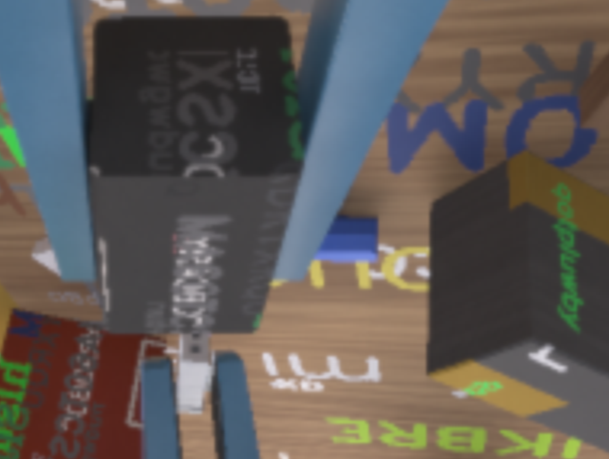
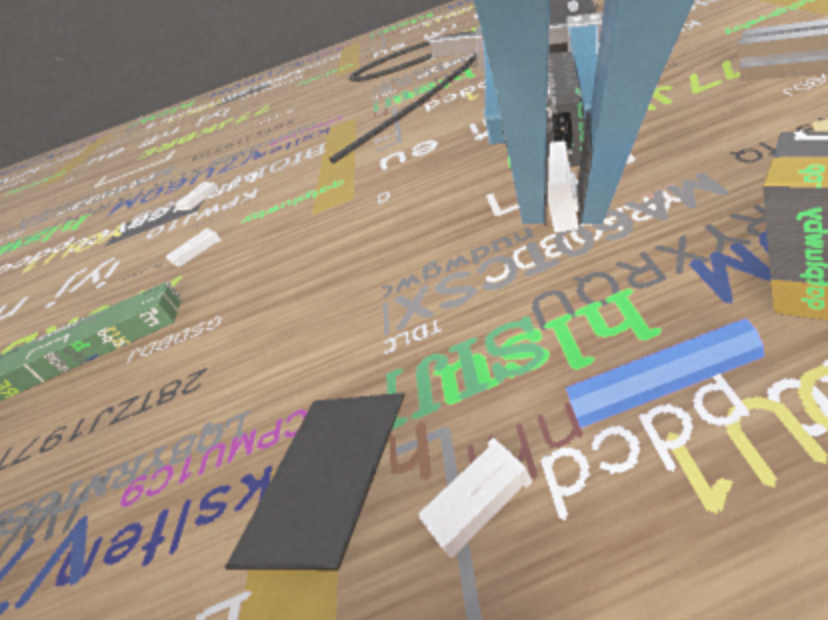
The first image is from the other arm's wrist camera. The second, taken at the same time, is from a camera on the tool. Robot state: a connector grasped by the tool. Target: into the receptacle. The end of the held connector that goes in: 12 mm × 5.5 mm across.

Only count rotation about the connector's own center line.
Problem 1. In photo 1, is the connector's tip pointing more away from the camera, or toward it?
toward
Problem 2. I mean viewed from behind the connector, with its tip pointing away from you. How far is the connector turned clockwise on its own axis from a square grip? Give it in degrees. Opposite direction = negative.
-11.1
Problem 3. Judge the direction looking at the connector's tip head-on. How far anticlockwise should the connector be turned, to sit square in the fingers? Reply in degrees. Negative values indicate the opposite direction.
11.1
